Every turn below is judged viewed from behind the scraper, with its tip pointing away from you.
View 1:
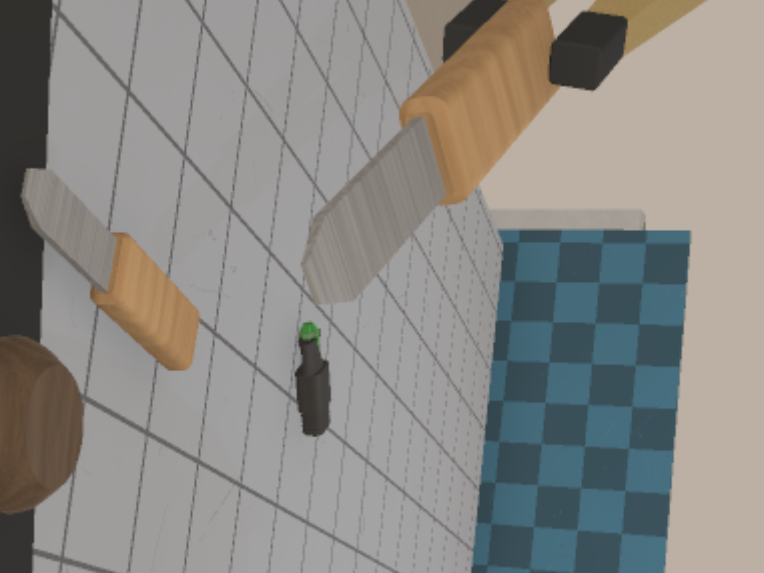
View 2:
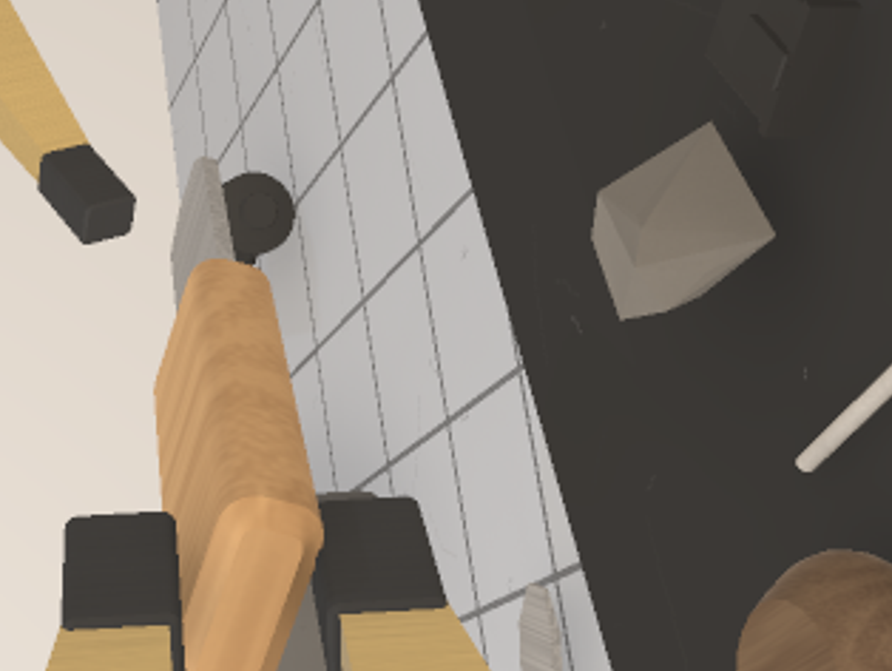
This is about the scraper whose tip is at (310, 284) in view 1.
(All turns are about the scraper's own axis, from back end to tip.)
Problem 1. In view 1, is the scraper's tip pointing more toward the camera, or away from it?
Toward
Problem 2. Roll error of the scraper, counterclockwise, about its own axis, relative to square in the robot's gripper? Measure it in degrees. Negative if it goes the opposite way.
-20
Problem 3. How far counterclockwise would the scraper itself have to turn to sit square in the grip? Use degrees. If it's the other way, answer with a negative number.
+20
